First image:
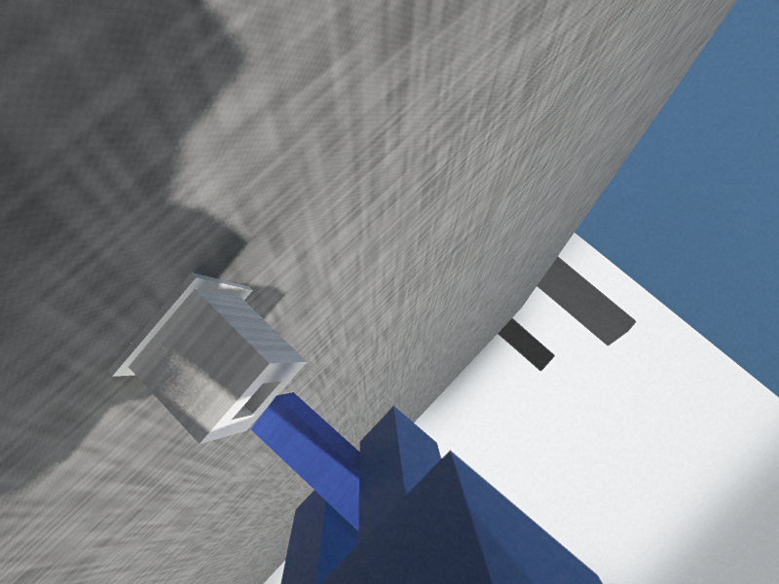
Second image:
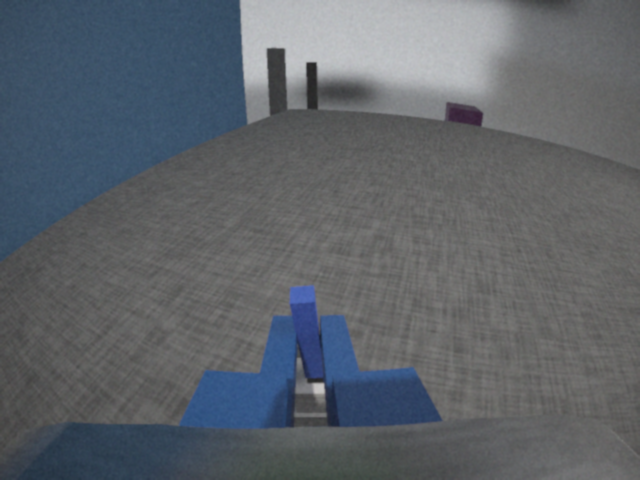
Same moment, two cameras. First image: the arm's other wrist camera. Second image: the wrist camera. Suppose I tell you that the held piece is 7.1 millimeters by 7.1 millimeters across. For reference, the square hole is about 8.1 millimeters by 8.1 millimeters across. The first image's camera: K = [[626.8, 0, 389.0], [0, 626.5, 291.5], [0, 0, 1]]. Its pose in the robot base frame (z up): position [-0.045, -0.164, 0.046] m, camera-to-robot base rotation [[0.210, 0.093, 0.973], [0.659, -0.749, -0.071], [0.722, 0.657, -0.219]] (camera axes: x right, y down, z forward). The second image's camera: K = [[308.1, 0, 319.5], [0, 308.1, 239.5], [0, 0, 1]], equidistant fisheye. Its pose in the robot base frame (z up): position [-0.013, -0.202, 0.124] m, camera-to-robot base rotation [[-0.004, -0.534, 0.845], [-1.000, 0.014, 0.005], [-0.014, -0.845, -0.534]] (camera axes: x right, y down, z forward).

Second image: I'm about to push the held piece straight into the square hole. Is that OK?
No. Tilt the held piece's rear end 3 deg right, pivoting on its tip. Turn it 2 deg clockwise, as seen from its rear end. Move the held piece 0.6 mm right. Then guide it straight in.
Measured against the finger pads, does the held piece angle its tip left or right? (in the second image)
Right
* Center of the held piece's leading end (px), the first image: (272, 410)
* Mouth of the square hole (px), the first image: (257, 400)
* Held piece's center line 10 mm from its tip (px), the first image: (316, 450)
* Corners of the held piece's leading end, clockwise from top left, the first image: (276, 395), (293, 392), (269, 423), (250, 429)
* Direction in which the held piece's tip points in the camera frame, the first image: [-0.75, -0.61, 0.24]
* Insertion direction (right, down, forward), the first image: [-0.72, -0.66, 0.22]
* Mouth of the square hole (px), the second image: (315, 375)
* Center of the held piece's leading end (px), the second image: (314, 370)
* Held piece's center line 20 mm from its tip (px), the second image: (309, 339)
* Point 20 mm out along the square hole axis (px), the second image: (314, 344)
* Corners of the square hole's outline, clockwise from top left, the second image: (305, 366), (326, 366), (326, 383), (305, 383)
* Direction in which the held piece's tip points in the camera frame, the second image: [0.07, 0.83, 0.55]
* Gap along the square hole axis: 3.1 mm
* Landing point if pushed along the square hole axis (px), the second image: (314, 374)
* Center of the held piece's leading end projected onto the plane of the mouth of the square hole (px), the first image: (260, 397)
